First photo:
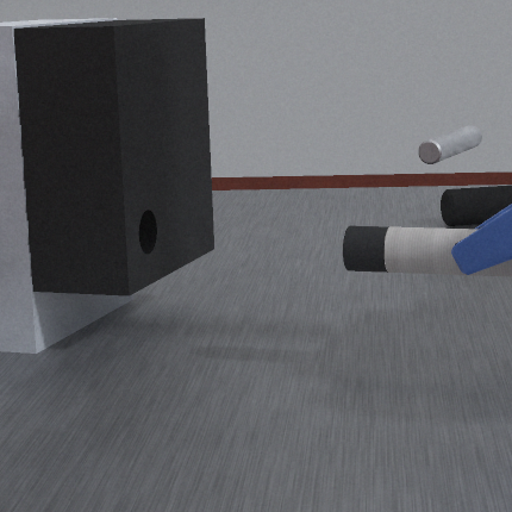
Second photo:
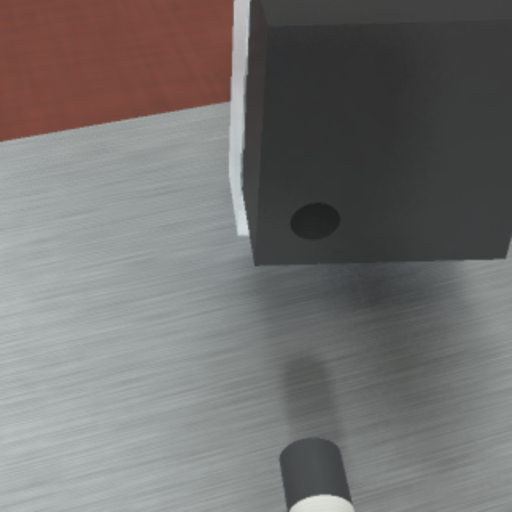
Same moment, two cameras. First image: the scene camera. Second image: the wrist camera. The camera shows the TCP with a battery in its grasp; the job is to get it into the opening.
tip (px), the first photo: (347, 248)
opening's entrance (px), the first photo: (148, 232)
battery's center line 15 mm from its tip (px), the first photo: (411, 250)
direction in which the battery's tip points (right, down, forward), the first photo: [-0.95, -0.04, 0.30]
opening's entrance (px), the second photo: (315, 221)
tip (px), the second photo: (309, 455)
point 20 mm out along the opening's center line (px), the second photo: (333, 290)
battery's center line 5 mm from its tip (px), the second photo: (315, 483)
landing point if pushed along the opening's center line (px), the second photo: (265, 223)
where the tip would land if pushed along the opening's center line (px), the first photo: (129, 241)
